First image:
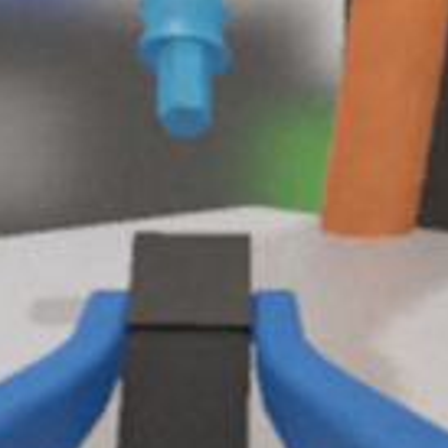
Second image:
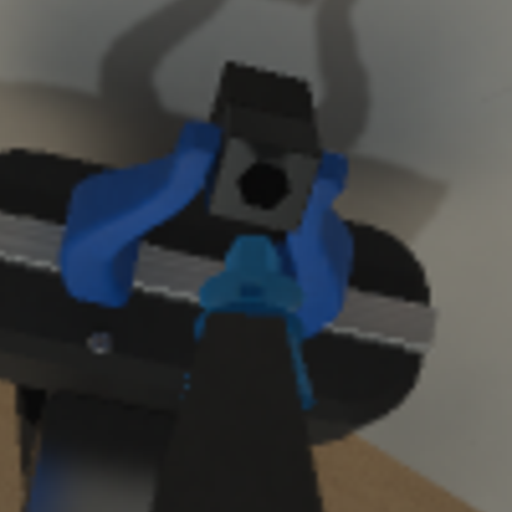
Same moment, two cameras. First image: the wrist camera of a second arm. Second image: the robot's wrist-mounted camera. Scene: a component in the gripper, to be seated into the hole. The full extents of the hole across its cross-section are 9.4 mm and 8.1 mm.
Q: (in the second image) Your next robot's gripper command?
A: Swing the component's tail end 2° to the right, pivoting on its leading end. Twist it 13° clockwise, as seen from its tail end. Move the component 3 mm to the right and 1 mm toward the viewer. Then slide it straight in.
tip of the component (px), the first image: [184, 120]
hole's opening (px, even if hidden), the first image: [195, 257]
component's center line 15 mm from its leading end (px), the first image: [184, 47]
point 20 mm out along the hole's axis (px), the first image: [199, 144]
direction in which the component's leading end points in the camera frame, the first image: [0.03, 0.88, -0.47]
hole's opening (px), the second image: [264, 185]
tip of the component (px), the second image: [252, 256]
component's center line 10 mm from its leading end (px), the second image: [251, 286]
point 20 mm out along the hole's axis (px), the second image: [268, 241]
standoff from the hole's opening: 23 mm
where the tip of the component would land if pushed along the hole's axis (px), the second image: [248, 190]
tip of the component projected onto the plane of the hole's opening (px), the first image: [178, 252]
